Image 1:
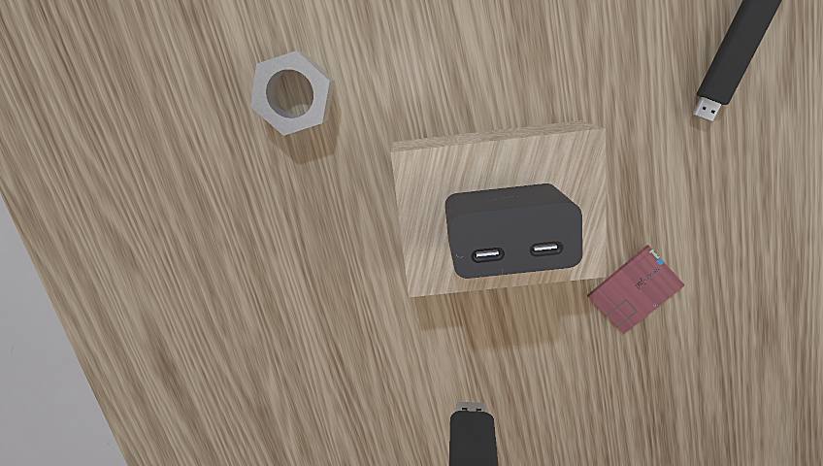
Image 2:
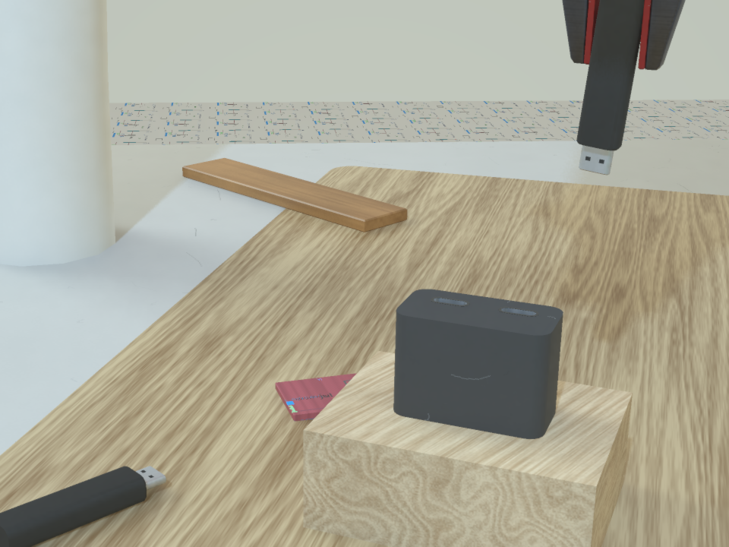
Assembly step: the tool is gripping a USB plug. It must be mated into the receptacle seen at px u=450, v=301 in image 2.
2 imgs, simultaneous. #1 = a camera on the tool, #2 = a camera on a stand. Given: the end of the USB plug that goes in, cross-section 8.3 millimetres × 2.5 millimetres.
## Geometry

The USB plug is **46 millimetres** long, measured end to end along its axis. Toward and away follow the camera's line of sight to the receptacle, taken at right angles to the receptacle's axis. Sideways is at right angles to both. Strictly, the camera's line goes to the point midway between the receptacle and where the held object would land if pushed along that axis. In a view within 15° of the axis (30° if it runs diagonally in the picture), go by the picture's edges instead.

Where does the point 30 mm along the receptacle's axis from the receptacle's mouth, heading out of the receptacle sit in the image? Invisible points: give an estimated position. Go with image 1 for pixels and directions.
[575, 288]

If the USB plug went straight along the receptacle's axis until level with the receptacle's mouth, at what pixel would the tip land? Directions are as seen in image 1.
[461, 349]

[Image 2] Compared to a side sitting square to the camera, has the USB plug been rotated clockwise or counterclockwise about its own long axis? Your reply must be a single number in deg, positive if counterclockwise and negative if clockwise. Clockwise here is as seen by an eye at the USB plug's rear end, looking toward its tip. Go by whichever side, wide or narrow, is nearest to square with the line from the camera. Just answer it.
-14

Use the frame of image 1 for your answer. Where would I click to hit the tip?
[471, 405]

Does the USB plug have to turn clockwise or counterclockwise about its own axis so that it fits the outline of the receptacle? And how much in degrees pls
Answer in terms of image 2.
6 degrees counterclockwise

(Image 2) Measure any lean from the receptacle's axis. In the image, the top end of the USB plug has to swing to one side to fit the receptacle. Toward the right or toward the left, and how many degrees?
Toward the left, 5°

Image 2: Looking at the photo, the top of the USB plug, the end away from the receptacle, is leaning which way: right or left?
right

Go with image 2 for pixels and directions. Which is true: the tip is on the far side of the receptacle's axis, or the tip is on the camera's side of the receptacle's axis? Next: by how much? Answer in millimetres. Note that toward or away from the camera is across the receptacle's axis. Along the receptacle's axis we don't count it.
24 mm to the far side

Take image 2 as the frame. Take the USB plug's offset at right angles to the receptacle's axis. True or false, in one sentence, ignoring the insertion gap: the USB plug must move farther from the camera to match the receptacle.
False, it must not move farther from the camera.

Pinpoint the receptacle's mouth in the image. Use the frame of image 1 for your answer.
[546, 249]

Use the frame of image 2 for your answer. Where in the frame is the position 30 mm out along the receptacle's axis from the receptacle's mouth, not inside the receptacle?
[455, 186]

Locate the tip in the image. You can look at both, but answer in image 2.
[594, 171]

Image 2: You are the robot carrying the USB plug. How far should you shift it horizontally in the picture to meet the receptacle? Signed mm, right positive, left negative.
-34 mm

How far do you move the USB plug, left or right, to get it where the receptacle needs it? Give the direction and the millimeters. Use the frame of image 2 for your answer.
34 mm left

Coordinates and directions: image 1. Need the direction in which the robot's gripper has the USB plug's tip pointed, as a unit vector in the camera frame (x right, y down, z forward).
[0.08, -0.31, 0.95]

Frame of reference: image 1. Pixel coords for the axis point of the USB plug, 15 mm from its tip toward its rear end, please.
[472, 444]

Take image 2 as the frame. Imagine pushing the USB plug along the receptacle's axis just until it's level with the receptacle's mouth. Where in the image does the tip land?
[585, 278]

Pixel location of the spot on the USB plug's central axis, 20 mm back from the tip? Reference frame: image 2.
[607, 95]
